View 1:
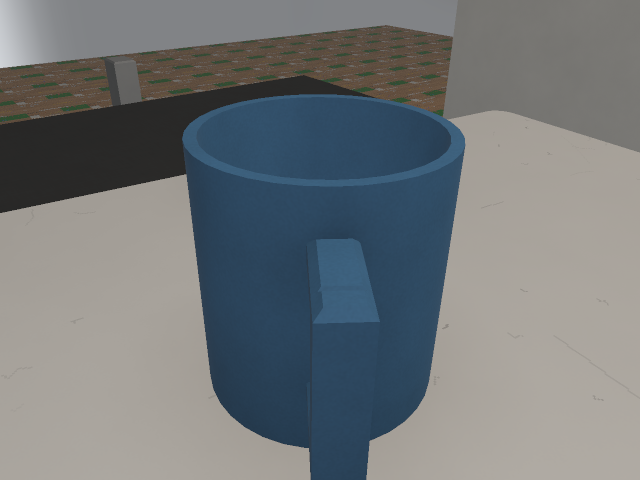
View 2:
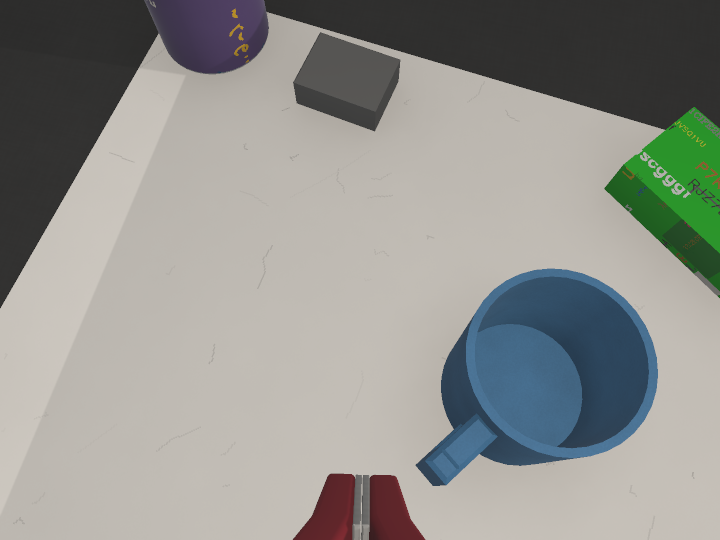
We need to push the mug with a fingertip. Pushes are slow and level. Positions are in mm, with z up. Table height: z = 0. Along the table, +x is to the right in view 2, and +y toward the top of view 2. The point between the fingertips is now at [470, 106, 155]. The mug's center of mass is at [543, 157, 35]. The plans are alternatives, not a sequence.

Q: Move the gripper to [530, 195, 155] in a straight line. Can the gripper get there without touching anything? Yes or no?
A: Yes

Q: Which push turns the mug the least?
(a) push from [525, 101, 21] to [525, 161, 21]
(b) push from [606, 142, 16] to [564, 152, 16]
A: (b)

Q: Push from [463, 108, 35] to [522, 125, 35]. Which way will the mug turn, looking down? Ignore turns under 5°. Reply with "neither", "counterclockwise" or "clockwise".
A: counterclockwise
